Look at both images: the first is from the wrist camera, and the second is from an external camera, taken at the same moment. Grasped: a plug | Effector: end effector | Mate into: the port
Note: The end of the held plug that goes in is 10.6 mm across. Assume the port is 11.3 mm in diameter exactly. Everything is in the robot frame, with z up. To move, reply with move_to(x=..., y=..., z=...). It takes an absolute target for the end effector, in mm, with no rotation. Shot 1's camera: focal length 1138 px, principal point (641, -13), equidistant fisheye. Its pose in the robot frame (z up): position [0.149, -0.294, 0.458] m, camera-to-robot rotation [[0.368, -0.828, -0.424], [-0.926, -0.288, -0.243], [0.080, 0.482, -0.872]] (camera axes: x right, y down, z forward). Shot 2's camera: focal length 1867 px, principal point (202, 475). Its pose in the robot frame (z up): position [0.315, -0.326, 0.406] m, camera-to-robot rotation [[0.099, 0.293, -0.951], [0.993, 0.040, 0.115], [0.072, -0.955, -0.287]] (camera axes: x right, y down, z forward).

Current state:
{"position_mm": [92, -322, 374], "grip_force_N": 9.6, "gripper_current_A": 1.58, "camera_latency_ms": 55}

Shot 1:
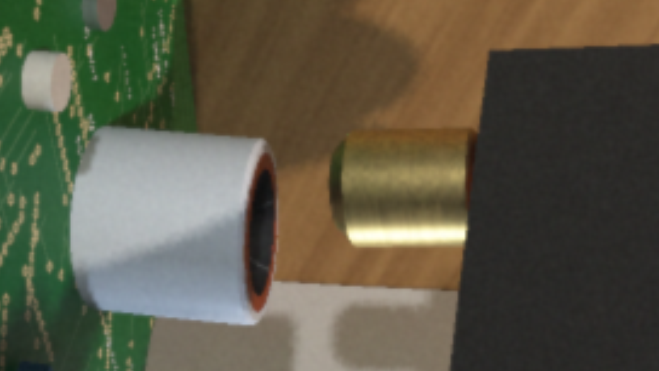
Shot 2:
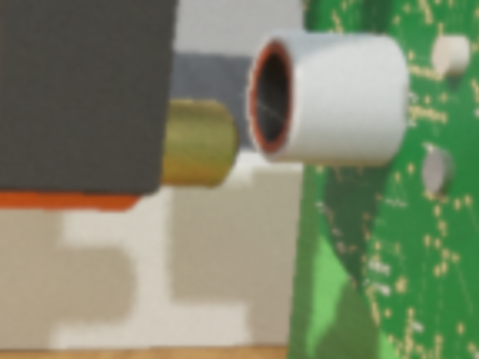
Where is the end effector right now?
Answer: [92, -322, 374]
